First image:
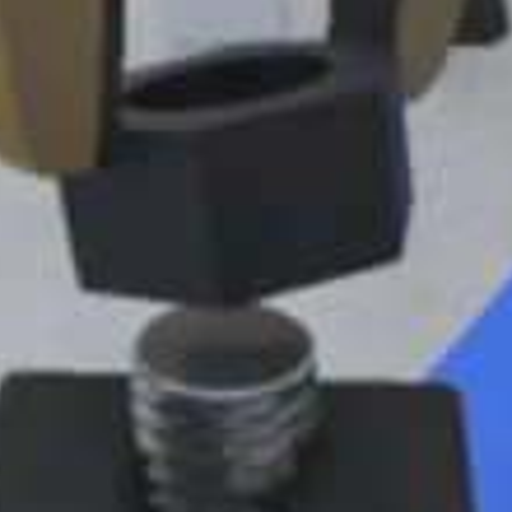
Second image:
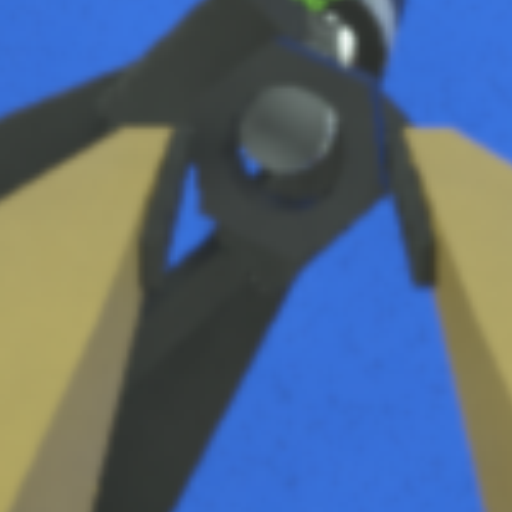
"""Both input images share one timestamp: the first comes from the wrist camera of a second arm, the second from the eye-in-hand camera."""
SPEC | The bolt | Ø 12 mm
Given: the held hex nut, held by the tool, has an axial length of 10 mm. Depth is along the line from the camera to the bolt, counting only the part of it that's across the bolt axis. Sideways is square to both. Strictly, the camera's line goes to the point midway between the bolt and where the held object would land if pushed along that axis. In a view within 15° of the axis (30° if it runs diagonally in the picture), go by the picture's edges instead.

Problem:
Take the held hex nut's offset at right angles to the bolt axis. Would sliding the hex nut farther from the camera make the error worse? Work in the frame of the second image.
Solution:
No
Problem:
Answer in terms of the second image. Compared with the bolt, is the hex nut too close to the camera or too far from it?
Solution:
Too close
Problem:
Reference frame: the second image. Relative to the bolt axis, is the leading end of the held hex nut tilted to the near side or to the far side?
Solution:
far side
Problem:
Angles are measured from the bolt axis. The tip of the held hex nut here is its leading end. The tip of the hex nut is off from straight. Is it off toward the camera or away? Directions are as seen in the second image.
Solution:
away
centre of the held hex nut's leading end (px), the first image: [251, 247]
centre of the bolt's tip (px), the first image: [223, 343]
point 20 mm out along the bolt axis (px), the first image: [224, 31]
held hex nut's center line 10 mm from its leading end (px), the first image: [226, 85]
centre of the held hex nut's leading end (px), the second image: [297, 139]
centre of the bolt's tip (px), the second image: [281, 123]
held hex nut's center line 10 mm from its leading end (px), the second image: [284, 149]
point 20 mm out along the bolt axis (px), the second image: [251, 190]
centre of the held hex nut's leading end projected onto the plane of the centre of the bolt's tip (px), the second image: [304, 121]
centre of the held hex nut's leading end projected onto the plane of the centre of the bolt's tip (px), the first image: [250, 327]
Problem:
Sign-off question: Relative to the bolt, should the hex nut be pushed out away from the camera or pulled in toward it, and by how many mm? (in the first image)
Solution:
In toward the camera, 2 mm
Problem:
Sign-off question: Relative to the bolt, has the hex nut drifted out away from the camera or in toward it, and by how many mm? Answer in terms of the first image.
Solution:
Out away from the camera, 2 mm
